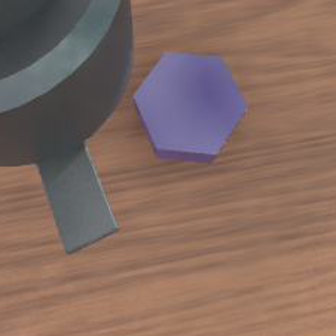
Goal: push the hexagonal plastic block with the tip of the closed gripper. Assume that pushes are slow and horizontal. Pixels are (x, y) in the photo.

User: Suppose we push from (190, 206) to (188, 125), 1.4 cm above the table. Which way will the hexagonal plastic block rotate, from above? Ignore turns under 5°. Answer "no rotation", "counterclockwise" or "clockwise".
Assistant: no rotation
